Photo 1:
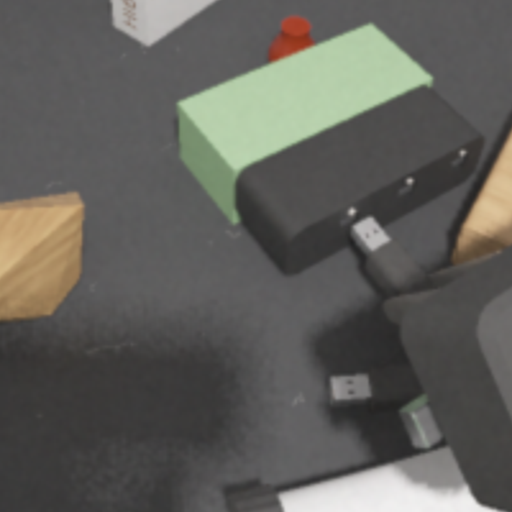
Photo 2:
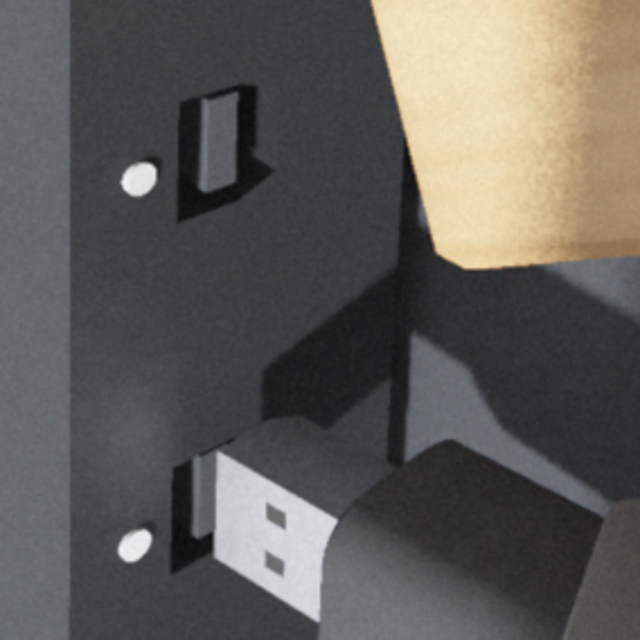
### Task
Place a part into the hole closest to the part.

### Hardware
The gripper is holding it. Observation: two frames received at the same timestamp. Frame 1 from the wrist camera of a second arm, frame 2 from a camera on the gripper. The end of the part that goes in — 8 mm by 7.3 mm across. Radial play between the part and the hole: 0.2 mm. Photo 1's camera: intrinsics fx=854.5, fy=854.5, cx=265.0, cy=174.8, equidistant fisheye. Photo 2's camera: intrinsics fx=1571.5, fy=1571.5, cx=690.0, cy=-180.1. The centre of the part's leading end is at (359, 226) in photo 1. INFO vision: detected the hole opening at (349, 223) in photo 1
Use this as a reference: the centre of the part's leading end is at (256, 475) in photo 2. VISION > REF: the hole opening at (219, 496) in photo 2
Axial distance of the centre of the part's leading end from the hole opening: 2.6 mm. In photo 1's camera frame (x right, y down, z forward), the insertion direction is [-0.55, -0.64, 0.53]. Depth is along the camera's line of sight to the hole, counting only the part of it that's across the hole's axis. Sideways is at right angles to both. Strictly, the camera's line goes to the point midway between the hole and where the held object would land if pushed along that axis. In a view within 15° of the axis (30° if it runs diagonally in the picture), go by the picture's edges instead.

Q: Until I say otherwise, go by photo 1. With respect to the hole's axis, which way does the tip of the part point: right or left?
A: right
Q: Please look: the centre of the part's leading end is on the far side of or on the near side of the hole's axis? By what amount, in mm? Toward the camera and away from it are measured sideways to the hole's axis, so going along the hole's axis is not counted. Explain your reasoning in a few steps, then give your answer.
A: Photo 1: tip at (359, 226), hole at (349, 223)
Photo 2: tip at (256, 475), hole at (219, 496)
Let g be the gap along the axis, d the offset away from photo 1's camera, and s the offset to the right in photo 1
s ≈ 1.8 mm
In photo 1 it looks 3.3 mm out along the axis: 0.9 g + 0.44 d = 3.3
In photo 2 it looks -2.3 mm across the axis (down is positive): -0.99 d - 0.14 s = -2.3
Solving: g = 2.7 mm, d = 2.1 mm
=> 2.1 mm to the far side
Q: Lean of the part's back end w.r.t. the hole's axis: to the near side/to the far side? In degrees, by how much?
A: 6 degrees to the far side
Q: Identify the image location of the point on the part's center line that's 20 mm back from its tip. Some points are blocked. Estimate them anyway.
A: (394, 270)
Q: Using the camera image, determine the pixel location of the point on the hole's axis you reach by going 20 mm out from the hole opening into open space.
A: (384, 263)
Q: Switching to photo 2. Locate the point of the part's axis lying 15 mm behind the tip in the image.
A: (424, 572)
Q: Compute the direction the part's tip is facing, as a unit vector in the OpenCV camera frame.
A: [-0.84, -0.20, 0.50]
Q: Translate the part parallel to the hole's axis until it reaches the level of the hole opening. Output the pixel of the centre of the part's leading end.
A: (232, 457)
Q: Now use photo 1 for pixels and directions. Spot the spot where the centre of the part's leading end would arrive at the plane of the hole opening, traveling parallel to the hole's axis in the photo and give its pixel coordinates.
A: (354, 221)
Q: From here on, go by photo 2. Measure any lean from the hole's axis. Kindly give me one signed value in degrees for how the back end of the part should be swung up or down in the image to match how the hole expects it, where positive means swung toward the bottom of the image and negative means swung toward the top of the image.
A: +5°
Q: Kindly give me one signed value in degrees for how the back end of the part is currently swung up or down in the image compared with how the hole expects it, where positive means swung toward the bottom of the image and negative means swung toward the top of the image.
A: -5°
